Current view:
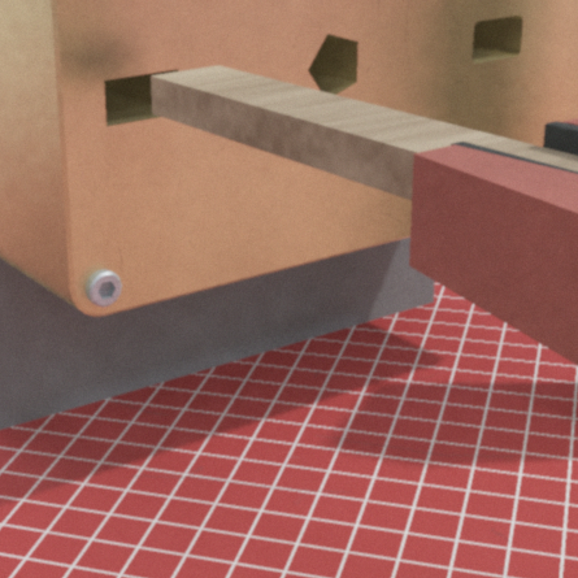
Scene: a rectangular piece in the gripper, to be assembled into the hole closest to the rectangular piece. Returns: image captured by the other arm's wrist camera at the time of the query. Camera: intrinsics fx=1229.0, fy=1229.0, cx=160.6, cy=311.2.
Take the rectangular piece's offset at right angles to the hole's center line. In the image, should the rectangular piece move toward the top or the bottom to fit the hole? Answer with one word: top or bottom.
bottom

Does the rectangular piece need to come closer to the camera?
No.

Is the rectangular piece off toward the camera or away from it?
toward
